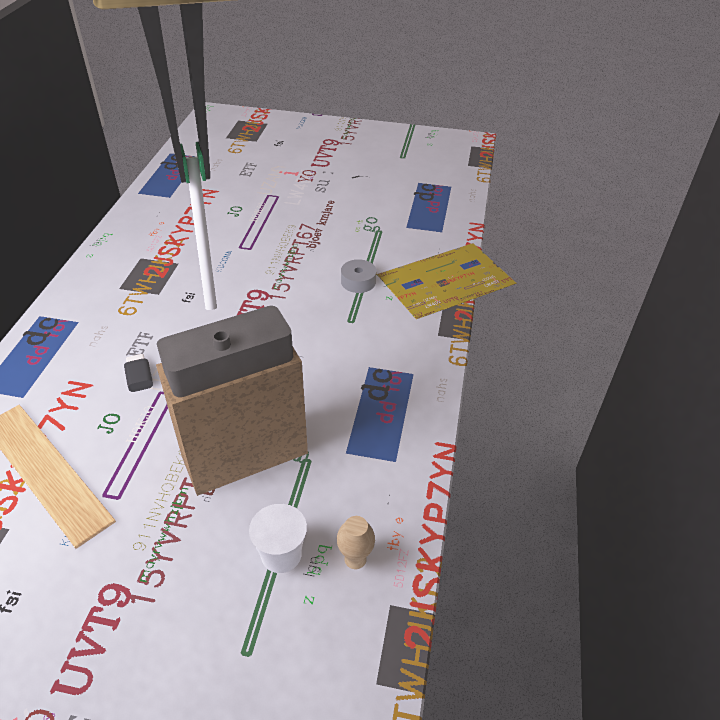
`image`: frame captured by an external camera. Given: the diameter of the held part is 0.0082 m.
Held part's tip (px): (211, 308)
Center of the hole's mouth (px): (220, 335)
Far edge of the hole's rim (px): (219, 331)
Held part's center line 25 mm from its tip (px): (207, 274)
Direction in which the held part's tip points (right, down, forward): [0.03, 0.91, 0.42]
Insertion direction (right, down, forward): [-0.02, 0.70, 0.71]
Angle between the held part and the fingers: 24°
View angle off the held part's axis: 70°
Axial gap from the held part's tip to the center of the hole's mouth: 0.0320 m
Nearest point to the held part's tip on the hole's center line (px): (215, 303)
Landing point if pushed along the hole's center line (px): (217, 340)
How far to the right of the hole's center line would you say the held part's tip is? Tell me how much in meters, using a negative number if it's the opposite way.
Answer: -0.0031
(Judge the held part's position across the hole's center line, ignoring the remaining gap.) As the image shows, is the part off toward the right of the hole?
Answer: No
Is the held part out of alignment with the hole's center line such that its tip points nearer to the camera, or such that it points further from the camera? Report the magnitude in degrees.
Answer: 20° nearer
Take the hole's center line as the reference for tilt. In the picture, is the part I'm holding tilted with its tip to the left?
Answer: Yes
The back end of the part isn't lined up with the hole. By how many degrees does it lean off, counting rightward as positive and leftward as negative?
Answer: +3°
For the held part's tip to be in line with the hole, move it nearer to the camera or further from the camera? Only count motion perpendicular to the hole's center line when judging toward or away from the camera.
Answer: Further
